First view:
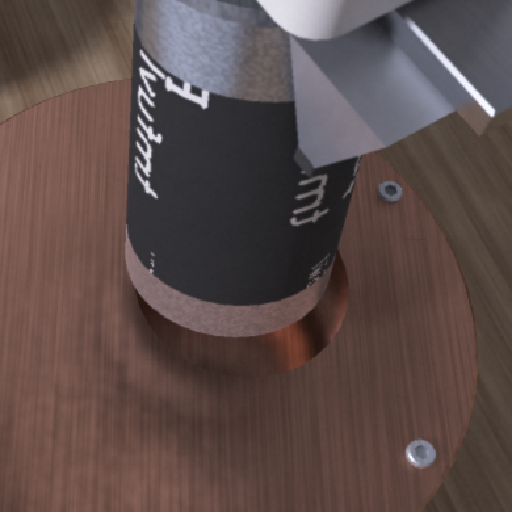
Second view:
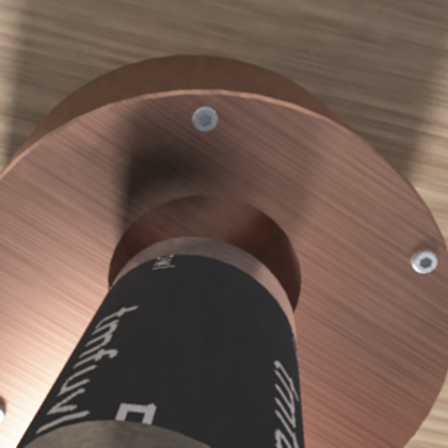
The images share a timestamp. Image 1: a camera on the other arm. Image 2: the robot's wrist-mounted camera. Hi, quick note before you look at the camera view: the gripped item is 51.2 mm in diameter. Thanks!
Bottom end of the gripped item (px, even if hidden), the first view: (226, 260)
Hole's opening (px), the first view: (240, 278)
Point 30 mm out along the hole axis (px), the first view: (258, 219)
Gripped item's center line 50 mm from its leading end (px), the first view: (248, 110)
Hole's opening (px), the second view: (203, 284)
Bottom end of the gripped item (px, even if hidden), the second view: (198, 322)
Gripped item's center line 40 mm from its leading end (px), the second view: (175, 419)
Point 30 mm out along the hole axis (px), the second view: (212, 350)
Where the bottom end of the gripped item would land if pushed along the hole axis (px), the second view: (196, 299)
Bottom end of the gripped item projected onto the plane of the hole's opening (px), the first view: (220, 281)
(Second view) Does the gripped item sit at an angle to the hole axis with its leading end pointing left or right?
Right
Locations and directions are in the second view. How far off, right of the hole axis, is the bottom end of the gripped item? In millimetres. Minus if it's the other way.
-2.6
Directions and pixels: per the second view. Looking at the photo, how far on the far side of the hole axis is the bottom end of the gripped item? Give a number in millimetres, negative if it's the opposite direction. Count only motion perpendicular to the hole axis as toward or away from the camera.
4.8
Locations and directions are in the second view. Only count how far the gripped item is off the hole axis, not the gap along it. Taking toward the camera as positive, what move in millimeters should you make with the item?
4.8 mm
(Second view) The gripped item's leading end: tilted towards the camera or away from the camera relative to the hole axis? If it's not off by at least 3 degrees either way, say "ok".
Away
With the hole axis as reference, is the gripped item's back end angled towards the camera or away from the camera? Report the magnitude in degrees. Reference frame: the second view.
Towards, 6 degrees
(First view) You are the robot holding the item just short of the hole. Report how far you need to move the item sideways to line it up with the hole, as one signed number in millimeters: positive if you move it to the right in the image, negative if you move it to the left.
+4.8 mm
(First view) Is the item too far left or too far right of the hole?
left
